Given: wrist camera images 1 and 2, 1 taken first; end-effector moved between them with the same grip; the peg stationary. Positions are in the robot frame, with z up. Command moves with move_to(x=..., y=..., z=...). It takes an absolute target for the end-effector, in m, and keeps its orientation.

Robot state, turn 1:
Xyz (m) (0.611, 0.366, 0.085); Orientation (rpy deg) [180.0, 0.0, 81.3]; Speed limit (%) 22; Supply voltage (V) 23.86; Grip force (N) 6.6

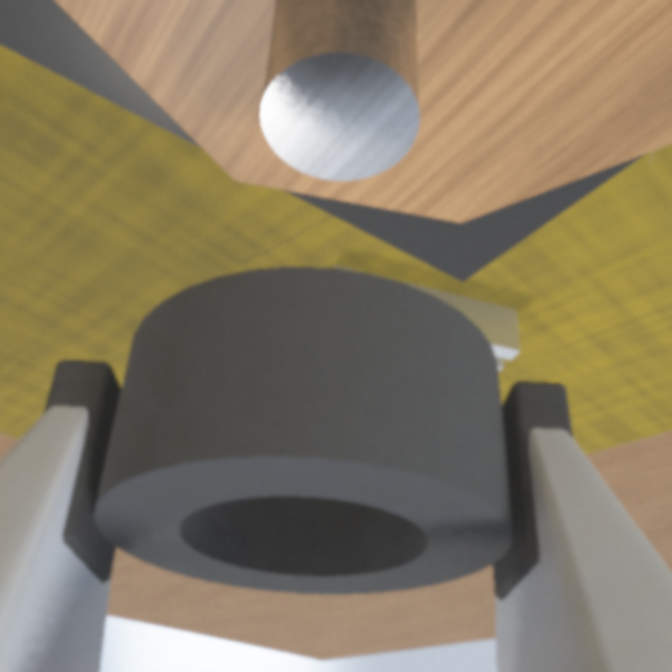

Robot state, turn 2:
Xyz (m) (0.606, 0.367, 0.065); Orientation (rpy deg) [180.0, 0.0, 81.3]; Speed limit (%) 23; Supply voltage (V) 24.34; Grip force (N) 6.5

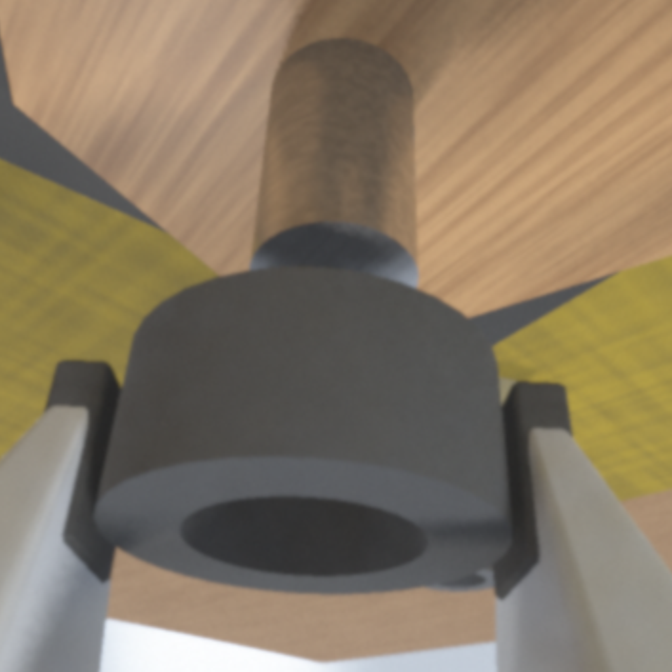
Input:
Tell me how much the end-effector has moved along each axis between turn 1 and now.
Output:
(-0.005, 0.001, -0.020)
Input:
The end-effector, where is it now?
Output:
(0.606, 0.367, 0.065)
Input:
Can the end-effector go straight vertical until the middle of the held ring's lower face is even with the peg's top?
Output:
move_to(x=0.606, y=0.367, z=0.052)
